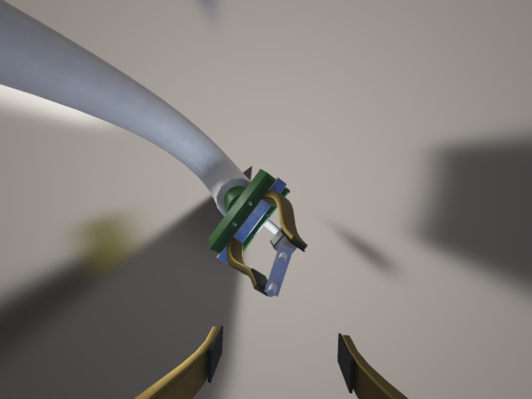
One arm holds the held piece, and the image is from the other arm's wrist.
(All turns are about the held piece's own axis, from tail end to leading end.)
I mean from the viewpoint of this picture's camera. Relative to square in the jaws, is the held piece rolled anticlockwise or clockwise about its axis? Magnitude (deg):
19° anticlockwise
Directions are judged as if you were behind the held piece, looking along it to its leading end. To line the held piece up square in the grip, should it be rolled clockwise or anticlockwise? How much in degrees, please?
19° anticlockwise
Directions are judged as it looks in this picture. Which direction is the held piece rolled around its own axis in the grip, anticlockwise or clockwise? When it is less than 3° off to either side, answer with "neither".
Anticlockwise
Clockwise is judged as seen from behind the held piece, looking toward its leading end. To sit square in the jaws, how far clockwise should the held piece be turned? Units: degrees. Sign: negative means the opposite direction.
-19
